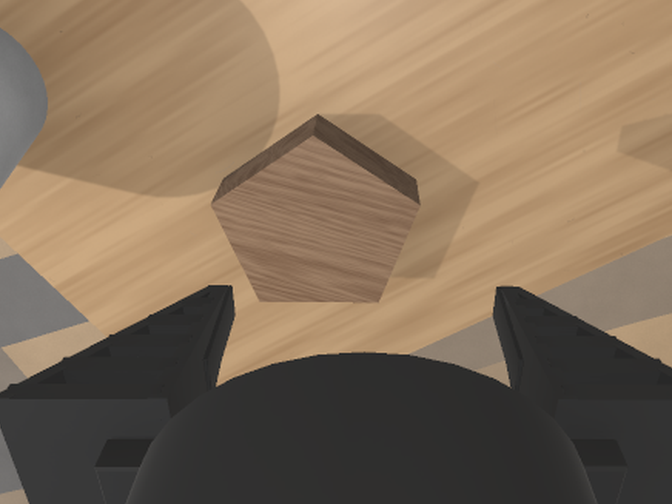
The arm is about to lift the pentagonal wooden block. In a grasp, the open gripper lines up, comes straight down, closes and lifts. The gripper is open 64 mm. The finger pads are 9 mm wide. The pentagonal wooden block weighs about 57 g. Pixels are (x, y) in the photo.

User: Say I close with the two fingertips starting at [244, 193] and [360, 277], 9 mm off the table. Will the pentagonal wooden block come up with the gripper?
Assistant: No
